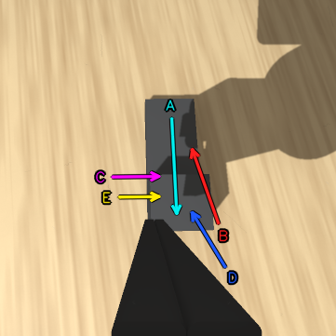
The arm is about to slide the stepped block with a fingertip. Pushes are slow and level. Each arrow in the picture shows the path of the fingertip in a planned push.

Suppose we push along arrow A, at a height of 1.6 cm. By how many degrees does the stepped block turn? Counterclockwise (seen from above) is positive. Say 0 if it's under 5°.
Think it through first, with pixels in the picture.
The push goes from (171, 118) to (176, 213).
In the picture, it goes mostly down.
The center of mass is at (174, 178).
The push's line passes through the center of mass.
Pushing down, through the center of mass, slides it with almost no turn.
Answer: 0
